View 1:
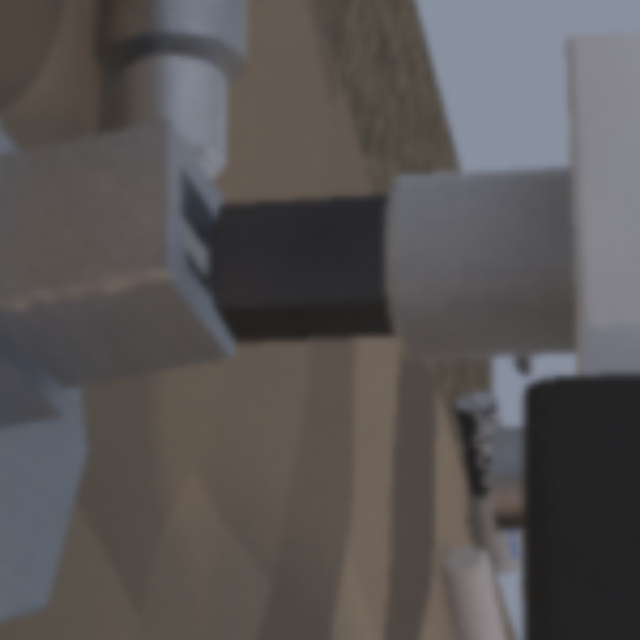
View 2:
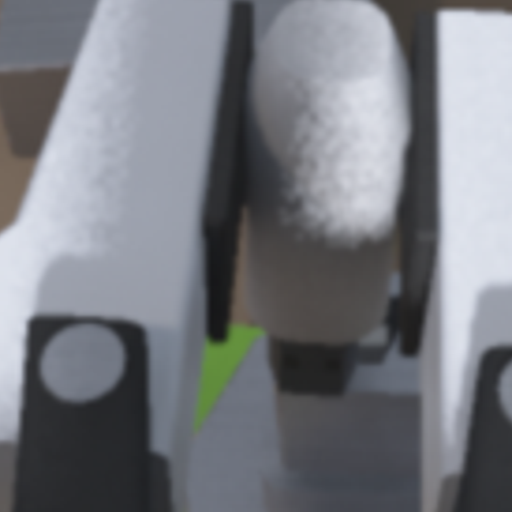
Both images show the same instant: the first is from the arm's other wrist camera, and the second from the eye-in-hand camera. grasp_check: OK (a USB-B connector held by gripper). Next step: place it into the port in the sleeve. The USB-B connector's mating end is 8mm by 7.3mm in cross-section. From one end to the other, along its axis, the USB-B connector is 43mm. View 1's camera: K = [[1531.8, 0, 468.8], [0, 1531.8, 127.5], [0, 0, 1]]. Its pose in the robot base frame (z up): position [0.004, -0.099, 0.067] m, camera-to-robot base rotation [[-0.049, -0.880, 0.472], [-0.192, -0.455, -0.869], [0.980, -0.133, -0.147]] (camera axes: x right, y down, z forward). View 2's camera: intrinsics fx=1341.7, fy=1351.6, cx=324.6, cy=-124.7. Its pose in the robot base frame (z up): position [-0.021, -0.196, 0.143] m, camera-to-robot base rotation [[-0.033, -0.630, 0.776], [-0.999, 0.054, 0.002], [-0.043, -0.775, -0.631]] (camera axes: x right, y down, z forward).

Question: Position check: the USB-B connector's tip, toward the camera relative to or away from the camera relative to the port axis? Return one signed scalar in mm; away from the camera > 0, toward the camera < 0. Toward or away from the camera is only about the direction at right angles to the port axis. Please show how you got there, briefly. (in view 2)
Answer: View 2: tip at (312, 358), port at (352, 328)
View 1: tip at (227, 278), port at (201, 240)
Let g be the gap along the axis, d the offset away from view 2's camera, and s the offset to the right in view 2
s ≈ -3.8 mm
In view 2 it looks -2.4 mm out along the axis: 0.6 g + 0.8 d + 0.02 s = -2.4
In view 1 it looks 1.2 mm out along the axis: 0.96 g + 0.12 d + 0.25 s = 1.2
Solving: g = 2.9 mm, d = -5.1 mm
Final answer: -5.1

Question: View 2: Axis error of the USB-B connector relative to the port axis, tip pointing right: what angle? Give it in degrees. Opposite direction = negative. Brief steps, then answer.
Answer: Tip at (312, 358)
30 mm back along its center line: (325, 150)
If it were straight, that would be at (296, 115)
The difference has a component of 27.9 px right
At about 13.15 px/mm, that's 27.9 / 13.15 = 2.1 mm
Its back end leans asin(2.1 / 30) = 4° that way, so its tip points left
Final answer: -4

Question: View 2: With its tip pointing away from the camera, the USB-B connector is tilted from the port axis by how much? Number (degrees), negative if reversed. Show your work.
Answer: Tip at (312, 358)
30 mm back along its center line: (325, 150)
If it were straight, that would be at (296, 115)
The difference has a component of 34.0 px toward the camera
At about 9.59 px/mm, that's 34.0 / 9.59 = 3.5 mm
Its back end leans asin(3.5 / 30) = 7° that way, so its tip points away from the camera
Final answer: 7
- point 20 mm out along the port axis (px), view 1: (468, 187)
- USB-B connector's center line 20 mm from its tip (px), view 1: (515, 263)
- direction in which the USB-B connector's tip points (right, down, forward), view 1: [-0.99, 0.06, 0.10]
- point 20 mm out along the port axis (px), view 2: (346, 179)
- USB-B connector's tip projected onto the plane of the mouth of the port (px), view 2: (313, 378)
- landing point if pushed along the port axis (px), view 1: (186, 286)

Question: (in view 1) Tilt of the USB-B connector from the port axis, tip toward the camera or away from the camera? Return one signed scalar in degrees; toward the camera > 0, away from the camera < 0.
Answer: 1

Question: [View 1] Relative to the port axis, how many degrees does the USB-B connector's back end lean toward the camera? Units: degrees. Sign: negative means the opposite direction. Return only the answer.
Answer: -1

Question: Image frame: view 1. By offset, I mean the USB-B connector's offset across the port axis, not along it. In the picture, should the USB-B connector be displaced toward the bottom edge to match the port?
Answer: No

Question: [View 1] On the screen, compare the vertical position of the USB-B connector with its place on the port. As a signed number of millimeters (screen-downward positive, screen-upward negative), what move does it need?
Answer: -3.0 mm

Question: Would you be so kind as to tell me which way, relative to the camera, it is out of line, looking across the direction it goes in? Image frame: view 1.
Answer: Toward the camera
